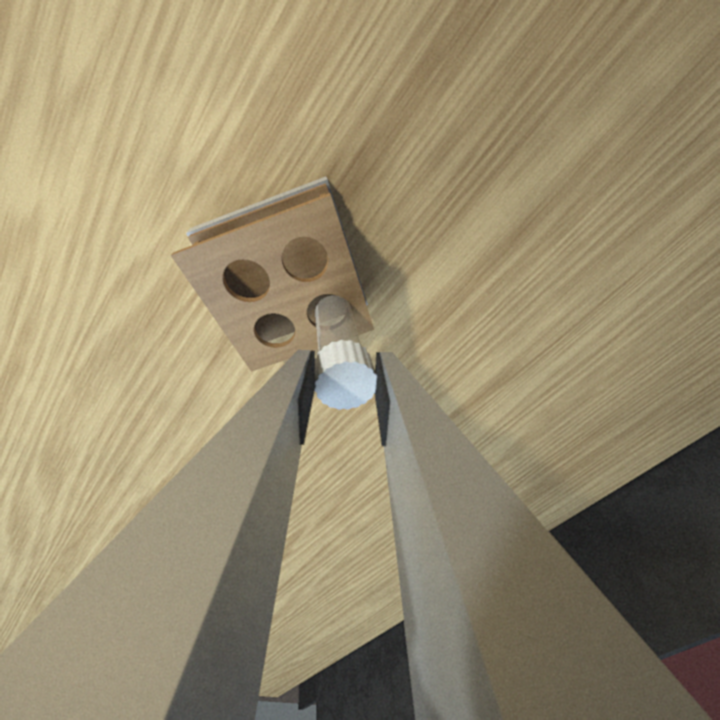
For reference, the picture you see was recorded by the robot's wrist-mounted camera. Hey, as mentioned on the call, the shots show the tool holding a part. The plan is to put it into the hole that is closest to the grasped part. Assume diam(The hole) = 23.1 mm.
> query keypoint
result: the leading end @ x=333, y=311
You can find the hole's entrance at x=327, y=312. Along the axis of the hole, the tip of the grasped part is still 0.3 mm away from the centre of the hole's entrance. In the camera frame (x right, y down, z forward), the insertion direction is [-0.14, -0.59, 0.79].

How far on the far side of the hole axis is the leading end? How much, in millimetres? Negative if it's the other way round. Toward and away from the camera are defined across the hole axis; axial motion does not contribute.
-0.5
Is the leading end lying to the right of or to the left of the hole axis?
right
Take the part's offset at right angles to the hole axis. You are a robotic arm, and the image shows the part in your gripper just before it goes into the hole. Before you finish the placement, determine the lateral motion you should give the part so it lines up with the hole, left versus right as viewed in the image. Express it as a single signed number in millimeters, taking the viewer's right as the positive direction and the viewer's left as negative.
-3.5 mm
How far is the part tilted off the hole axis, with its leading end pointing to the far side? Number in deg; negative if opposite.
+1
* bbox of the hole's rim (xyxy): [306, 293, 347, 330]
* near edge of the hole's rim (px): x=324, y=294
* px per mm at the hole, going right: 1.8
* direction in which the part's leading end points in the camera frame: [-0.14, -0.58, 0.80]
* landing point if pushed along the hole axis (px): x=333, y=311
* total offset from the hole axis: 3.5 mm
